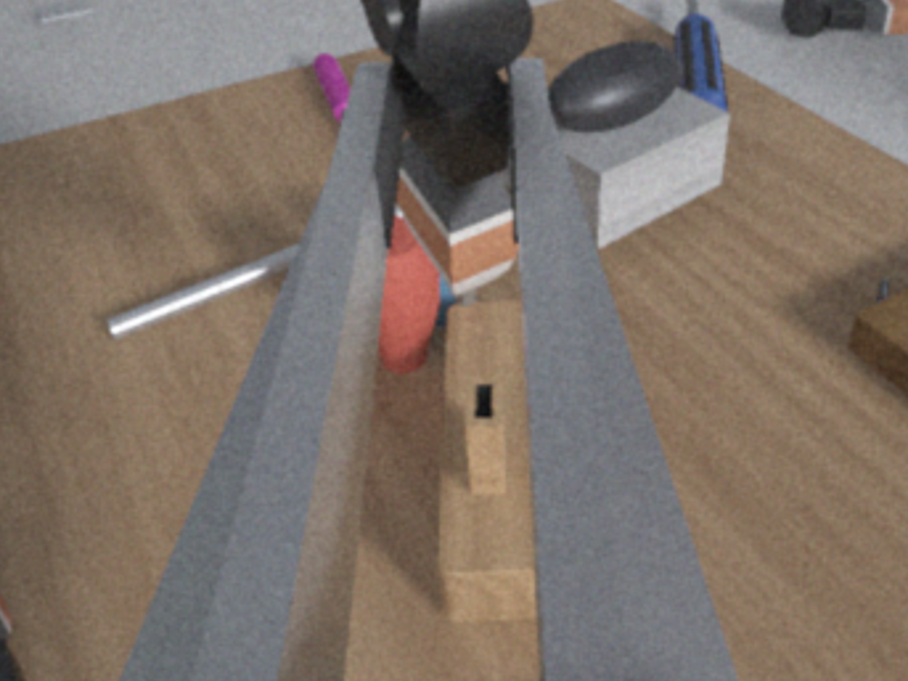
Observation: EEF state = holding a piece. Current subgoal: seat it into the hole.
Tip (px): (458, 290)
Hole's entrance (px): (483, 401)
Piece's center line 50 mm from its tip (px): (448, 75)
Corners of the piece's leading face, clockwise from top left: (442, 278), (454, 273), (474, 302), (462, 307)
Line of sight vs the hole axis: 44 degrees
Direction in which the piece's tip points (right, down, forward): [-0.04, 0.69, 0.73]
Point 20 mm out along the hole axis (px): (479, 328)
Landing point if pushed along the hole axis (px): (466, 402)

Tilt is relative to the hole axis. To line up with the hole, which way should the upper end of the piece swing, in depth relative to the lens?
Away from the lens

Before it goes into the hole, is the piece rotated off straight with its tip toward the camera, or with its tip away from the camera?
It's rotated with its tip away from the camera.

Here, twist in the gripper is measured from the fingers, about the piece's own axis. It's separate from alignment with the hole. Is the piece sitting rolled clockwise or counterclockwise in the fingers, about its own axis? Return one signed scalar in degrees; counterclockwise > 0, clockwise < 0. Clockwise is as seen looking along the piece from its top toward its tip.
28

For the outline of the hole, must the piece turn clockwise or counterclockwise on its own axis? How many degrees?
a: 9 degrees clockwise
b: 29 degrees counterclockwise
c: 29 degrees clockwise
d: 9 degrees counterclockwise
c

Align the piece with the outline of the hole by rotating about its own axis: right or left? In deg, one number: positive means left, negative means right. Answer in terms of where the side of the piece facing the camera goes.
29
